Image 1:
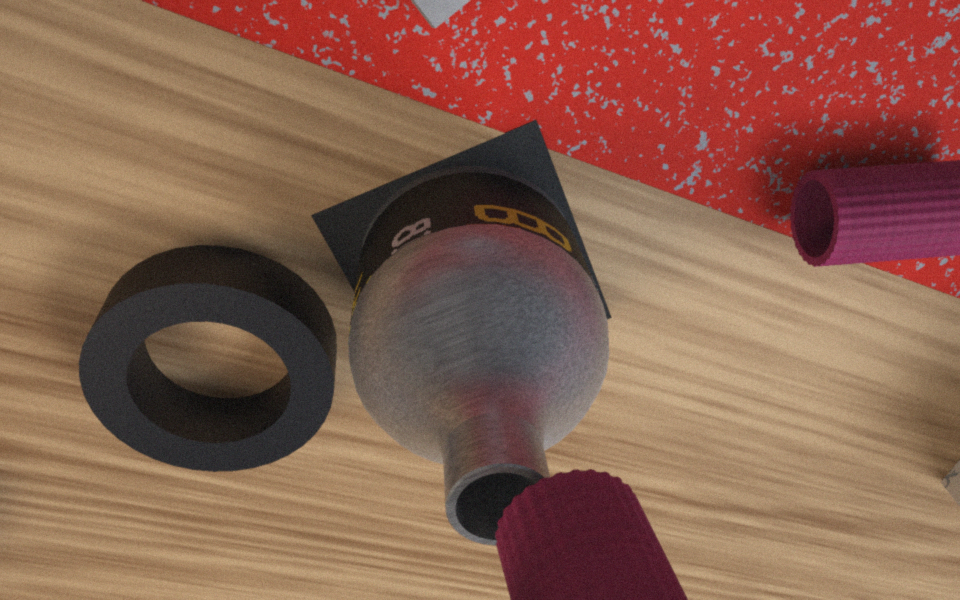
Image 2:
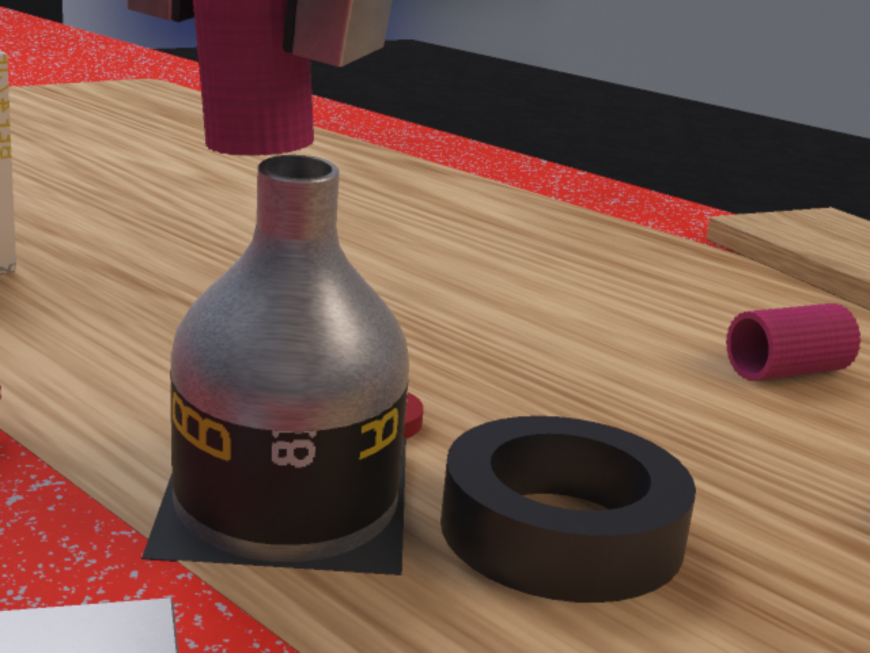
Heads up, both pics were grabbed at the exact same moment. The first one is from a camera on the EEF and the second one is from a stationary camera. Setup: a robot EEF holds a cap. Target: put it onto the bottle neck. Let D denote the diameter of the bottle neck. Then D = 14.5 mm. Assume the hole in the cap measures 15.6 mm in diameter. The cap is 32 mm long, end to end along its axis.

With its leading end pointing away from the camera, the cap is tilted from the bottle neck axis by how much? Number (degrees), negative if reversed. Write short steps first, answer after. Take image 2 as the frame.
If it were straight, the cap would be seen about 72° from end-on
It's seen about 76° from end-on
Its back end leans 76 - 72 = 4° further from the camera, so its leading end points nearer to the camera
Answer: -4
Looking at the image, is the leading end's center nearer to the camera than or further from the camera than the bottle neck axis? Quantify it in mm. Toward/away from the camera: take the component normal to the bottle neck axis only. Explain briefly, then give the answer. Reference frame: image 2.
Image 2: leading end at (260, 142), bottle neck at (298, 167)
Image 1: leading end at (567, 525), bottle neck at (500, 507)
Let g be the gap along the axis, d the offset away from image 2's camera, and s the offset to the right in image 2
s ≈ -6.9 mm
In image 2 it looks 4.1 mm out along the axis: 0.95 g + 0.33 d + 0.01 s = 4.1
In image 1 it looks 3.4 mm out along the axis: 0.7 g + 0.66 d + 0.27 s = 3.4
Solving: g = 2.6 mm, d = 5.3 mm
Answer: 5.3 mm further
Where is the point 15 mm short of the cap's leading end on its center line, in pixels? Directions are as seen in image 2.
(254, 58)
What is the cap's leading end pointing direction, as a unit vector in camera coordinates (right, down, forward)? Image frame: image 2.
[0.01, 0.92, 0.39]
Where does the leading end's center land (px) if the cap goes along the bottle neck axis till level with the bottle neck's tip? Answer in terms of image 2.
(260, 155)
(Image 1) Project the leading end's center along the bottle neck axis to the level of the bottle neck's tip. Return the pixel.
(564, 511)
